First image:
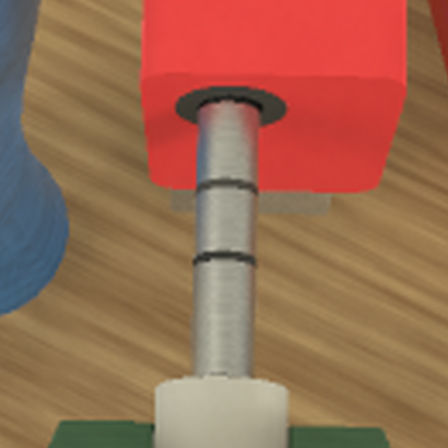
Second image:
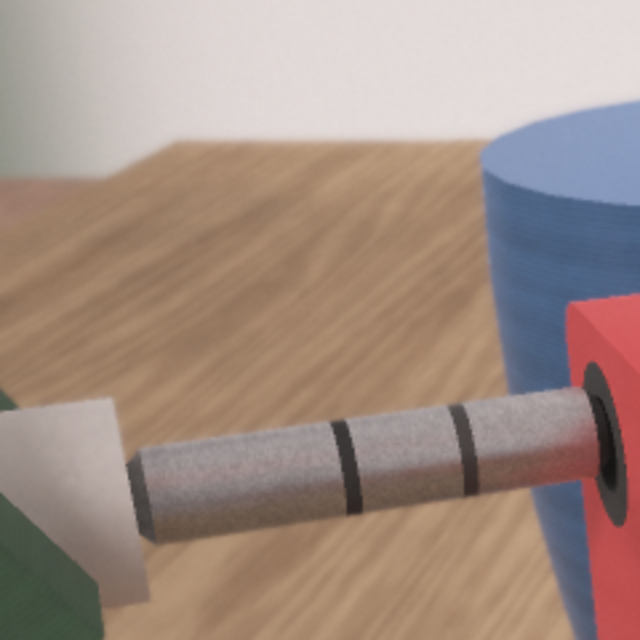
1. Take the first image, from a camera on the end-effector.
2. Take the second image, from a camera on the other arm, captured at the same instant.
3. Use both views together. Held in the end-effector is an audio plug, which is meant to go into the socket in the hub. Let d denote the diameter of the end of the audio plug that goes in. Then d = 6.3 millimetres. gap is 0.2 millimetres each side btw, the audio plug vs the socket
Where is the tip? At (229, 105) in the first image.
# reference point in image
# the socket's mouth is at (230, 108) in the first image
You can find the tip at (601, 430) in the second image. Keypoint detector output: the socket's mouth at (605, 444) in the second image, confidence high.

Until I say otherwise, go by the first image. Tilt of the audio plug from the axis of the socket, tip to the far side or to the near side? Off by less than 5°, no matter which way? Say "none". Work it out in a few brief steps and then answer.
Tip at (229, 105)
30 mm back along its center line: (222, 391)
If it were straight, that would be at (222, 391)
The difference has a component of 0.0 px to the near side
At about 2.17 px/mm, that's 0.0 / 2.17 = 0.0 mm
Its tail end leans asin(0.0 / 30) = 0° that way
Answer: none
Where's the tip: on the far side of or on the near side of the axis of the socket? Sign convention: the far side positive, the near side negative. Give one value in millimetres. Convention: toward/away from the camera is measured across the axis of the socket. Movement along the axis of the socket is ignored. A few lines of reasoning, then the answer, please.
The first image: tip at (229, 105), socket at (230, 108)
The second image: tip at (601, 430), socket at (605, 444)
Let g be the gap along the axis, d the offset away from the first image's camera, and s the offset to the right in the first image
s ≈ -0.2 mm
In the first image it looks -0.3 mm out along the axis: 0.92 g + 0.39 d = -0.3
In the second image it looks -1.0 mm across the axis (down is positive): 0.94 d + 0.33 s = -1.0
Solving: g = 0.1 mm, d = -1.0 mm
Answer: -1.0
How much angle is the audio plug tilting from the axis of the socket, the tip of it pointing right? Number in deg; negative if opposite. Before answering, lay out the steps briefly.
Tip at (229, 105)
30 mm back along its center line: (222, 391)
If it were straight, that would be at (222, 391)
The difference has a component of 0.0 px right
At about 10.12 px/mm, that's 0.0 / 10.12 = 0.0 mm
Its tail end leans asin(0.0 / 30) = 0° that way
Answer: 0
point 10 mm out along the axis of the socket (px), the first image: (228, 200)
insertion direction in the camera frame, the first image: [0.03, -0.98, 0.20]
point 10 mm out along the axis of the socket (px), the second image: (457, 466)
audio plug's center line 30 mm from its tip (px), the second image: (131, 499)
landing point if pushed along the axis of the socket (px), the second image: (603, 429)
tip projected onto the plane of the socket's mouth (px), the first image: (229, 104)
